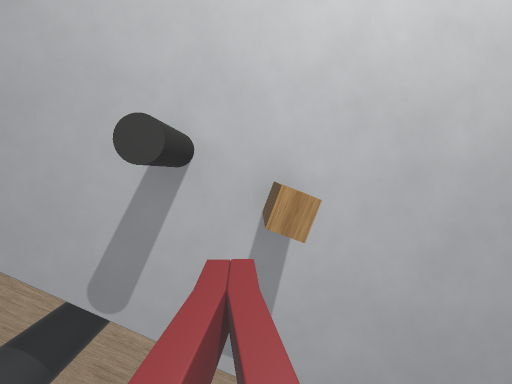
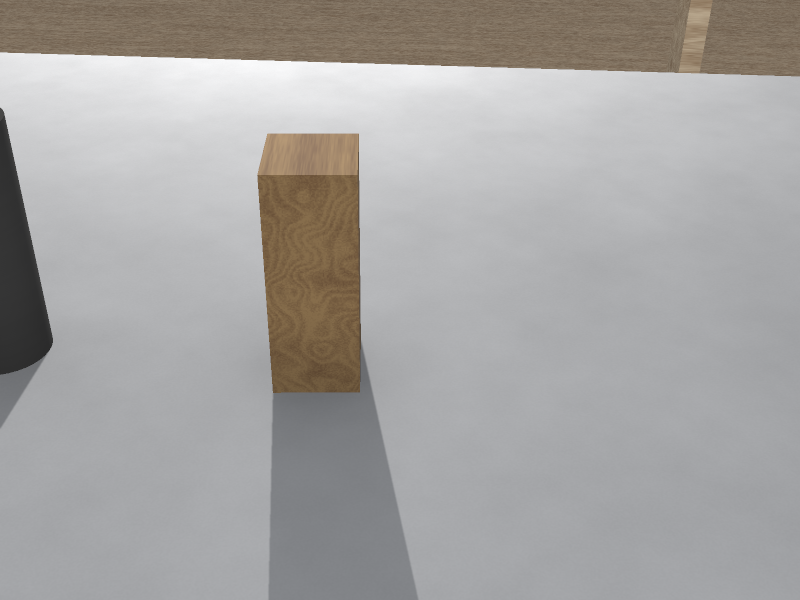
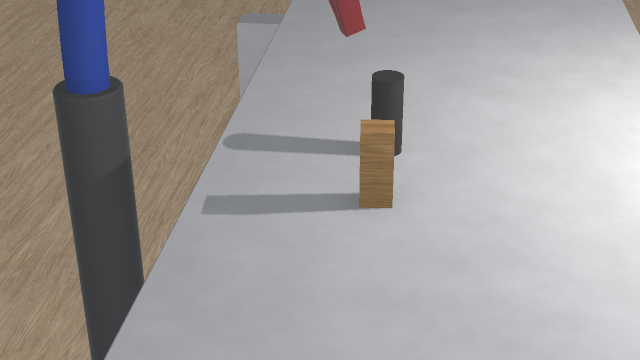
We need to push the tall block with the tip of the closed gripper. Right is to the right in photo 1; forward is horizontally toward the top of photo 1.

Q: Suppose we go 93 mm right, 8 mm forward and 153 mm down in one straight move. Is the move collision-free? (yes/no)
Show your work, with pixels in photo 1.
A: Path of the gripper's tip: (231, 281) to (341, 210)
Height above the table: 176 mm to 24 mm
After 103 mm, a finger hits the tall block at (306, 239).
Answer: no
